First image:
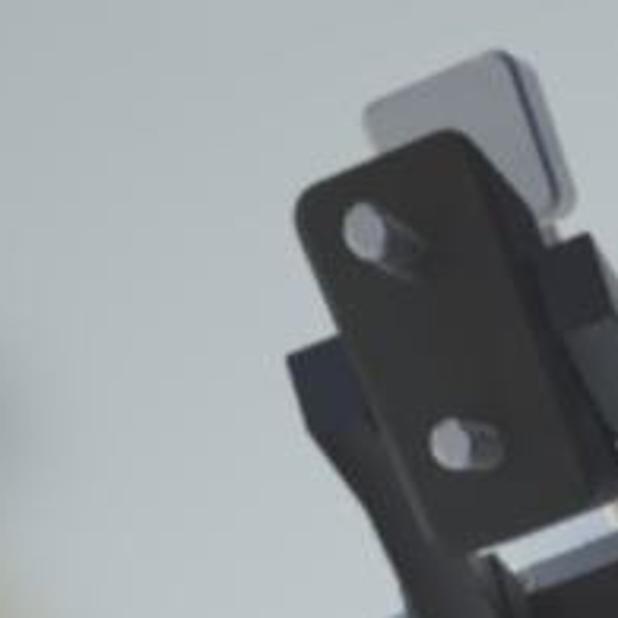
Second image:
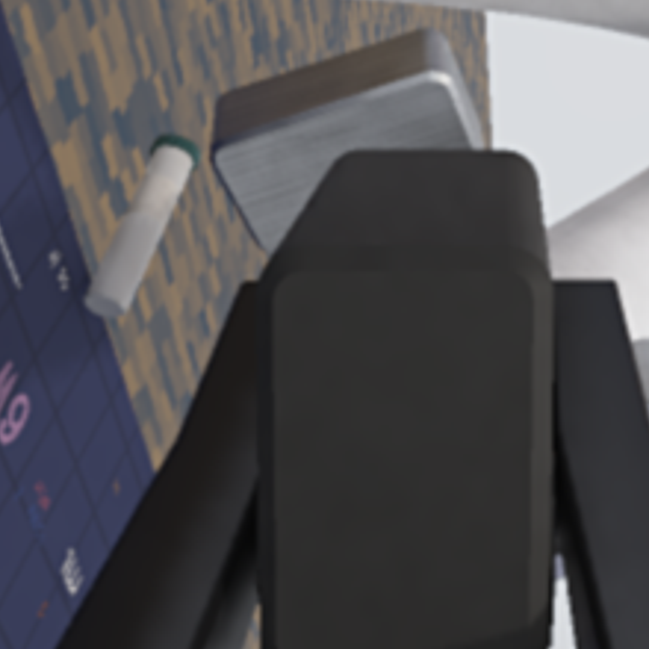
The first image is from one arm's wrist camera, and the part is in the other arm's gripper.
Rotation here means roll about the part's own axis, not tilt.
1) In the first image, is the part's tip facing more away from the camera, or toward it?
Toward
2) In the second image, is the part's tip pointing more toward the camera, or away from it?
Away
